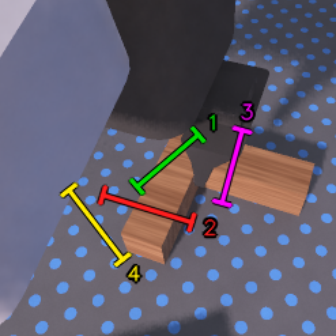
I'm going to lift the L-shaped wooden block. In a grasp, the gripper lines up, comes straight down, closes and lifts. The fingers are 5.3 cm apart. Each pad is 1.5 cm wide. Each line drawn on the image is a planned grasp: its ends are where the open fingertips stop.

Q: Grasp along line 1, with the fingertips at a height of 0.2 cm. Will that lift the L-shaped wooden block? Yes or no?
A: No
